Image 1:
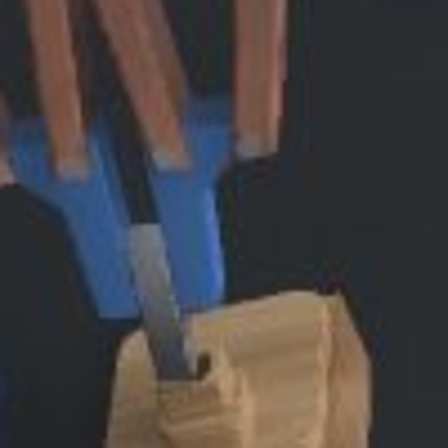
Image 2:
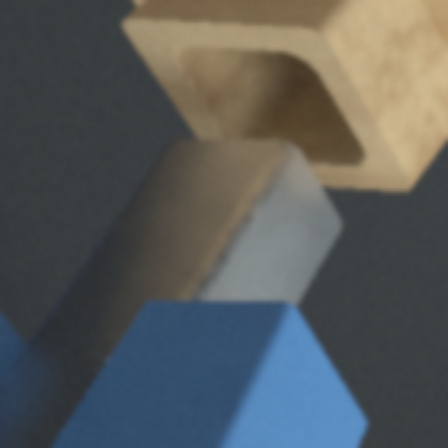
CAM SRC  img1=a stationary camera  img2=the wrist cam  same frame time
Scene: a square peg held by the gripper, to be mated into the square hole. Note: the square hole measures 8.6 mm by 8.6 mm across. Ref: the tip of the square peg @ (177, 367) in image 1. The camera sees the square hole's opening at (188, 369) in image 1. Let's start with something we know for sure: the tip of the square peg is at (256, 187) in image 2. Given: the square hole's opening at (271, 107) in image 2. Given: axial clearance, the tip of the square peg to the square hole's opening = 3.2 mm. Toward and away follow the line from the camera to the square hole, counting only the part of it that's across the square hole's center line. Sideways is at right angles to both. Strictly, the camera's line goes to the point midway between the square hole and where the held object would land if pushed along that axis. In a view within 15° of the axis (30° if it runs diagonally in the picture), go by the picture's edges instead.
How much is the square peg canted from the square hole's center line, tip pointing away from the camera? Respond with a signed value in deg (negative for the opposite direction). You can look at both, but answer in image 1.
2
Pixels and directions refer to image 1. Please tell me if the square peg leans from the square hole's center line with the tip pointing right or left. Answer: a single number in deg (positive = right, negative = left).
-7
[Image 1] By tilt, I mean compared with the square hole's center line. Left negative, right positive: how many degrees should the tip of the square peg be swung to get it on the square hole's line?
7°
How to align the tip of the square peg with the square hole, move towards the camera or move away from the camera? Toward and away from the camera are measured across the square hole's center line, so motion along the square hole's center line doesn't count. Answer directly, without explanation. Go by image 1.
away
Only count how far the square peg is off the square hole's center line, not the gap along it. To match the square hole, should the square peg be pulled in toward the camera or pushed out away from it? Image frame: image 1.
Pushed out
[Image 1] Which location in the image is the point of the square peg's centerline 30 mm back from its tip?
(146, 239)
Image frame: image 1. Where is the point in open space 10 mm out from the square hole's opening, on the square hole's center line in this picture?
(171, 328)
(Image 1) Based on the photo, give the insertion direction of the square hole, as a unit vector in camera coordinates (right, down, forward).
[0.37, 0.76, 0.54]
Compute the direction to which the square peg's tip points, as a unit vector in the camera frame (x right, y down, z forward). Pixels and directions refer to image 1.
[0.24, 0.78, 0.58]
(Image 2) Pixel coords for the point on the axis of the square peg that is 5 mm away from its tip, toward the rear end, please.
(218, 247)
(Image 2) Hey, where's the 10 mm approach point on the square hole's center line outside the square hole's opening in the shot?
(170, 227)
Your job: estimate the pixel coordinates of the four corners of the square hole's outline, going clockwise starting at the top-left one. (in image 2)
(165, 46), (304, 54), (372, 166), (240, 158)
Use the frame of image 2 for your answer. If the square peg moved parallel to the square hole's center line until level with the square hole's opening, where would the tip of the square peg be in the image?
(287, 150)
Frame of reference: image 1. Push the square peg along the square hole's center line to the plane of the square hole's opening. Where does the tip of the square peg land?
(183, 380)
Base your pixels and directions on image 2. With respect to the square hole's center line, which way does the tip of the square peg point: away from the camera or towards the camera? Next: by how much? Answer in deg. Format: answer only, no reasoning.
away, 6 degrees
